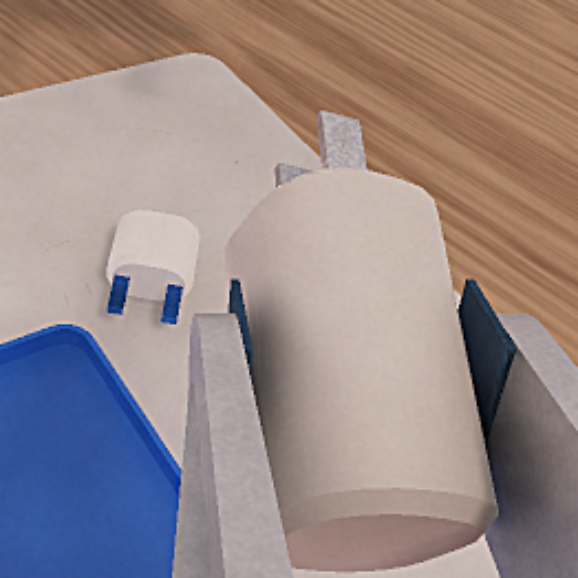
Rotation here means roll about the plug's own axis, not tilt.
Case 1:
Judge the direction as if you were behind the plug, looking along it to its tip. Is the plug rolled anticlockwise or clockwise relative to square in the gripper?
Clockwise
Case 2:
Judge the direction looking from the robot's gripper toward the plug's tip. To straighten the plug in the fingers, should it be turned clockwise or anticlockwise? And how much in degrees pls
Anticlockwise, 19 degrees
